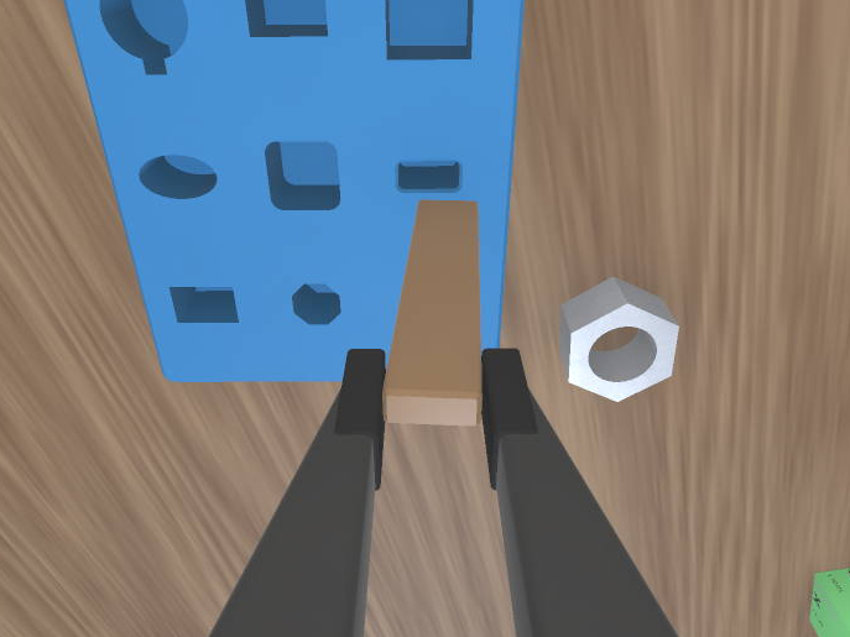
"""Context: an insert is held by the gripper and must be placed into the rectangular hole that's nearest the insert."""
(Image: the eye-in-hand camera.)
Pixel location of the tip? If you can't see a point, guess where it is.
(447, 211)

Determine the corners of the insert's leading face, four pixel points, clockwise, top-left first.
(421, 201), (475, 202), (474, 221), (421, 220)

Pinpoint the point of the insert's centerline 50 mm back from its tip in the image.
(441, 296)

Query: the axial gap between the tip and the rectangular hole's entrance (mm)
12 mm

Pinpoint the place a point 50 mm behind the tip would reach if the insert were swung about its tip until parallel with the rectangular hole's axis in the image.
(455, 296)

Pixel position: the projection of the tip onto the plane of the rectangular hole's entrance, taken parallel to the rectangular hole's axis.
(446, 196)

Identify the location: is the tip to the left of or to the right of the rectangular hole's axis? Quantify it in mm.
Right, 5 mm

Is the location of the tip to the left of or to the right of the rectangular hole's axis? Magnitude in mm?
Right, 5 mm

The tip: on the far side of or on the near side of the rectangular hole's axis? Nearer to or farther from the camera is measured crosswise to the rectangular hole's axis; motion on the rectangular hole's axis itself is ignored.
Far side

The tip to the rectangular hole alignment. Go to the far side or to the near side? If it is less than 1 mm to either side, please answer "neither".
Near side

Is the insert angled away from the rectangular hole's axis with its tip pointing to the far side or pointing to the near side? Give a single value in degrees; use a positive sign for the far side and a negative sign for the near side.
0

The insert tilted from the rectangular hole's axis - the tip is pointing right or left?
Right

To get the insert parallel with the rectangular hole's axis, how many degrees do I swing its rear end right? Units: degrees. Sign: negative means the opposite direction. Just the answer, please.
+4
